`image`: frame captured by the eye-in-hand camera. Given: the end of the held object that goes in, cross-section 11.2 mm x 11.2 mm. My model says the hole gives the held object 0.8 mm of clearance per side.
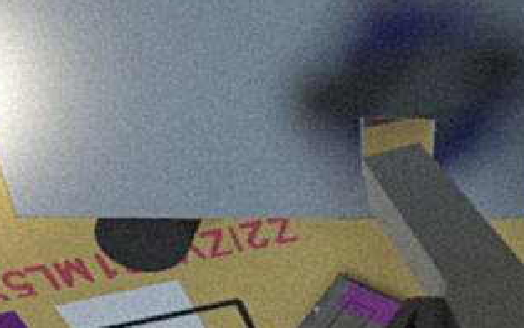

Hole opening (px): x=397, y=150
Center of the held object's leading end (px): x=394, y=175
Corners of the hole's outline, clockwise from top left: x=362, y=118, x=432, y=121, x=429, y=180, x=363, y=179
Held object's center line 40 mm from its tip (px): x=489, y=305
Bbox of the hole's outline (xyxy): [362, 118, 432, 180]
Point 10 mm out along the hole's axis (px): x=399, y=175
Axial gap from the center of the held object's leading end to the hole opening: 4.7 mm
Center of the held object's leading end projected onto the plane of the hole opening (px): x=393, y=163
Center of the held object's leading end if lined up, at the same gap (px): x=398, y=162
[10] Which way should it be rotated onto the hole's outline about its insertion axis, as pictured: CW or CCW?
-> CW
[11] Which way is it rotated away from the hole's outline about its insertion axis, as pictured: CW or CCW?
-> CCW
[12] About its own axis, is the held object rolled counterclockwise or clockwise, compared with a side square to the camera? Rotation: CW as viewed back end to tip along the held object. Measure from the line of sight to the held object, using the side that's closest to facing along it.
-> Clockwise
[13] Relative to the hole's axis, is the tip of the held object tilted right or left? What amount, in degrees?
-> Left, 18.0 deg
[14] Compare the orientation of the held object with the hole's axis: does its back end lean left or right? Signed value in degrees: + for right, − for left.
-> +18.0
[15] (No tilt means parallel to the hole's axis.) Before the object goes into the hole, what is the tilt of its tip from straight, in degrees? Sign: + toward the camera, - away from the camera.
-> +1.8°
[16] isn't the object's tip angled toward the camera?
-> yes
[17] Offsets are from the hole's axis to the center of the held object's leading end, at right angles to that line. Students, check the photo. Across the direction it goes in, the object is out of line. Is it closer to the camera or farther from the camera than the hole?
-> Farther
